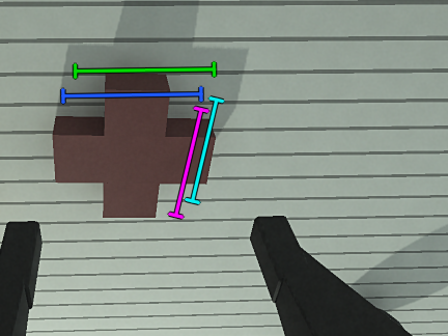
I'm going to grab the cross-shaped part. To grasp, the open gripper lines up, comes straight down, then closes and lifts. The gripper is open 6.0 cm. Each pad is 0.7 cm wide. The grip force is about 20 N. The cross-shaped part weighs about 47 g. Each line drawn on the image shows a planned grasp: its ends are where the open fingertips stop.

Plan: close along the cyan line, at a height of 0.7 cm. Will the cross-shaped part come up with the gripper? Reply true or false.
true
